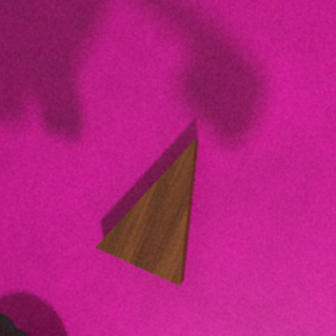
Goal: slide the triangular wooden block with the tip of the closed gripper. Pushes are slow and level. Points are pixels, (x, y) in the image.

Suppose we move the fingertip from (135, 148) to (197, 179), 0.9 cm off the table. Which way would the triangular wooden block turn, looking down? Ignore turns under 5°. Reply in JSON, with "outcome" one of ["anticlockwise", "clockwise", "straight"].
{"outcome": "clockwise"}
